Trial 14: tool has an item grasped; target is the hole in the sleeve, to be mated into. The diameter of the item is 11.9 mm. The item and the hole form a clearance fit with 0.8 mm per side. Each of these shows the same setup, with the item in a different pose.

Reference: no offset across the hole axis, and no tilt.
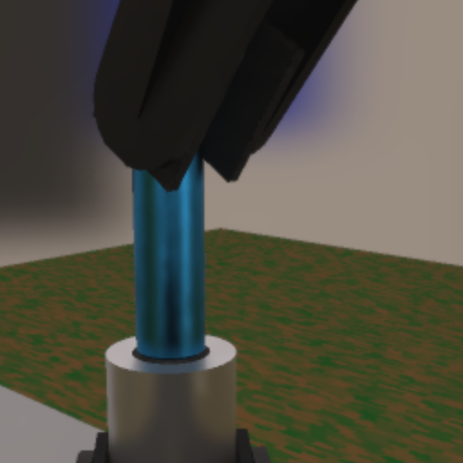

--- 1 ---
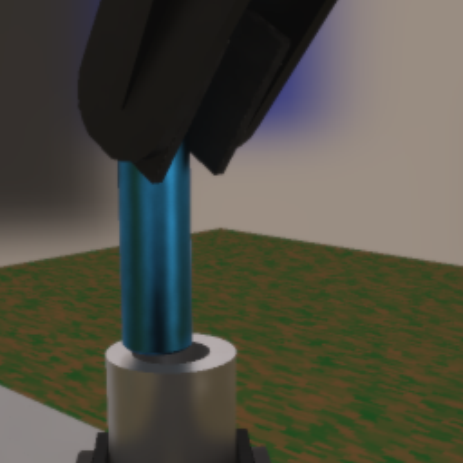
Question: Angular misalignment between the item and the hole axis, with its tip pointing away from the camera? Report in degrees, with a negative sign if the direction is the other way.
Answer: 0

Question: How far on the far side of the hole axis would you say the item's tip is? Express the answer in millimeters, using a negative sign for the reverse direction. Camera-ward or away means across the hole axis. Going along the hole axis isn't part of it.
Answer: -1

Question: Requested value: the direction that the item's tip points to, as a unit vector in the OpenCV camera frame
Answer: [0.01, 0.98, 0.18]

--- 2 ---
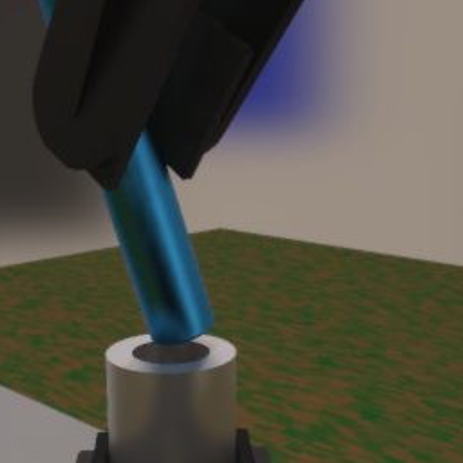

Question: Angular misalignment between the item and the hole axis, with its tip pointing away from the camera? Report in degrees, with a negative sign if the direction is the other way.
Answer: 4

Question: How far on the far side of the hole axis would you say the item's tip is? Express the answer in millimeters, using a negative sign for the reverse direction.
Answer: 6

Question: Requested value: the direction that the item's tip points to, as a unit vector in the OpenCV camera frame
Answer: [0.29, 0.93, 0.25]

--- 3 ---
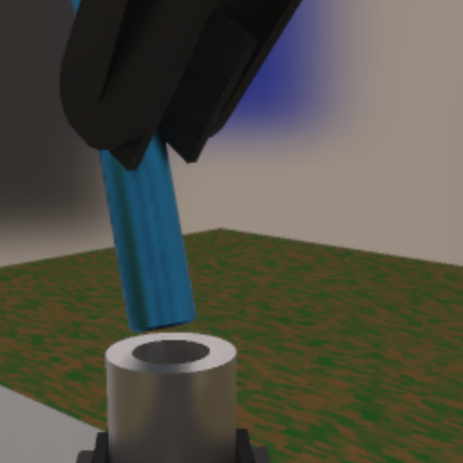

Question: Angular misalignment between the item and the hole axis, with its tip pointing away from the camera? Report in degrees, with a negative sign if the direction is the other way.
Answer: -12

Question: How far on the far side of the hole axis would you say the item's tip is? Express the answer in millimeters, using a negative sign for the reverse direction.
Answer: 2

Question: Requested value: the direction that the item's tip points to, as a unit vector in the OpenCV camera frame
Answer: [0.17, 0.98, -0.02]

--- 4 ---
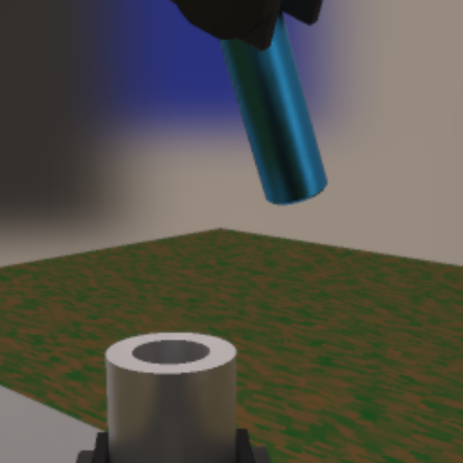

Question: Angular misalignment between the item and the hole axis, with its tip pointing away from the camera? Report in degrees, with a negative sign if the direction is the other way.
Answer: 11

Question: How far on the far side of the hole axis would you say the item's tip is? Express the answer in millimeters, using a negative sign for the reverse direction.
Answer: 19

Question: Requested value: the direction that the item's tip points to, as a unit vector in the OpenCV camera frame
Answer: [0.29, 0.90, 0.33]

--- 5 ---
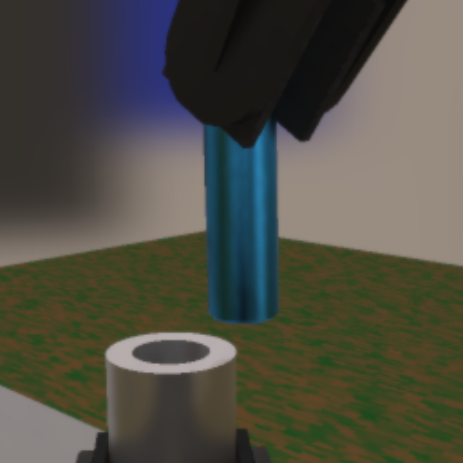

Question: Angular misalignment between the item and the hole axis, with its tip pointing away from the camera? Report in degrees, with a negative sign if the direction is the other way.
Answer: 1

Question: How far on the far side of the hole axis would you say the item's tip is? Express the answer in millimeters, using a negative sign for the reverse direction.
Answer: -2

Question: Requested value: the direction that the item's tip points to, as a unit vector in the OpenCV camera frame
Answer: [0.03, 0.98, 0.19]
